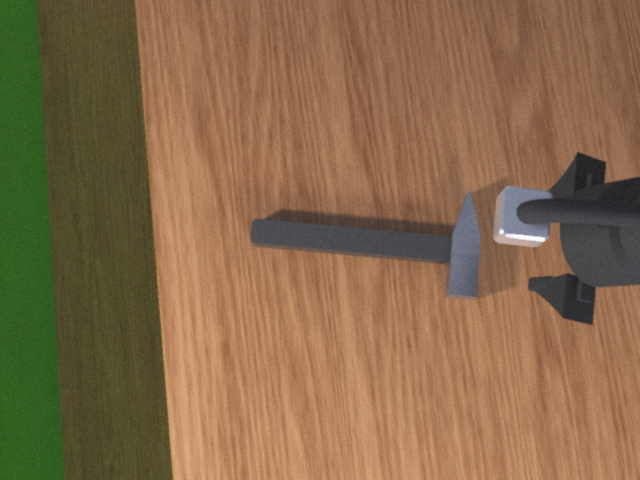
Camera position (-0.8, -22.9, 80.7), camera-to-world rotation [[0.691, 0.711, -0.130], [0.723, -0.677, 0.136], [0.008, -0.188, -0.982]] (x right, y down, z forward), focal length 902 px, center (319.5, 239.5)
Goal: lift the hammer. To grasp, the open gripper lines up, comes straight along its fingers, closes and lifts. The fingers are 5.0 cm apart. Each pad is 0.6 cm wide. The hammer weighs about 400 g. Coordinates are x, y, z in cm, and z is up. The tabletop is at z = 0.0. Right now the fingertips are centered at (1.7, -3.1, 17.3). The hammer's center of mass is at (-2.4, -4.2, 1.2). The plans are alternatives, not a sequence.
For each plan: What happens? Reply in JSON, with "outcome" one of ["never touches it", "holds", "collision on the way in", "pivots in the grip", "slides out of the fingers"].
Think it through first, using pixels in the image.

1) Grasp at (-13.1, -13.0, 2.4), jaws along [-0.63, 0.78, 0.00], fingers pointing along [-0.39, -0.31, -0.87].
Open fingertips: (293, 259) and (301, 204)
Their height above the table: 2.4 cm
Way in: clear.
Between the pads: nothing. They close 0.4 cm short of it.
Answer: {"outcome": "never touches it"}

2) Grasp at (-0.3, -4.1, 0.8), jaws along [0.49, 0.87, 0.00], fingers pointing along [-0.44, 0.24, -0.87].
Open fingertips: (440, 276) and (494, 262)
Their height above the table: 0.8 cm
Way in: clear.
The fingers overlap it by 2.1 cm from their tips.
Width at the pads: 2.8 cm
Once gripped, the pads press on it about 10° from head-on.
Weight: about 400 g
Center of mass: (450, 253)
The pads can hold that.
Answer: {"outcome": "holds"}
